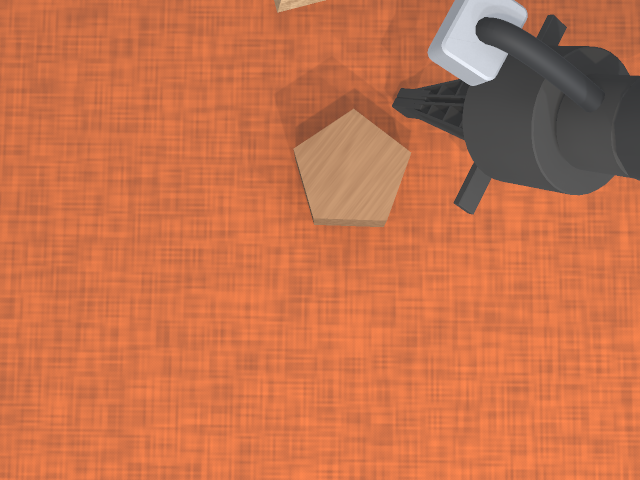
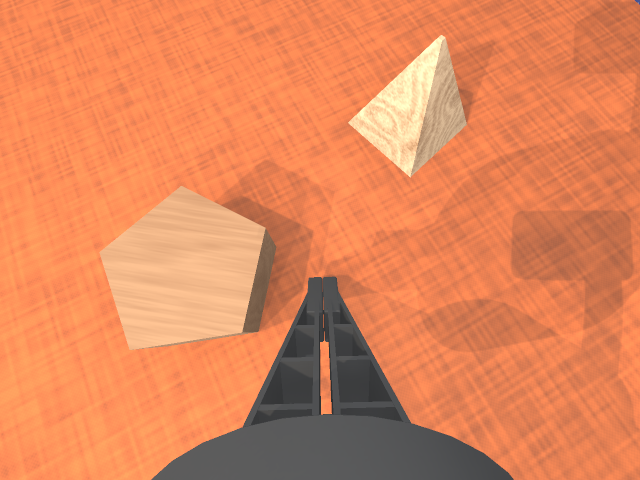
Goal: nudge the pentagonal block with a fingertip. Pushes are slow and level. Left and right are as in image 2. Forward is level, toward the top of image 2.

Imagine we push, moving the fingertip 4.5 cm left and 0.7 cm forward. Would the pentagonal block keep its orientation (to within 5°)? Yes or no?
Yes
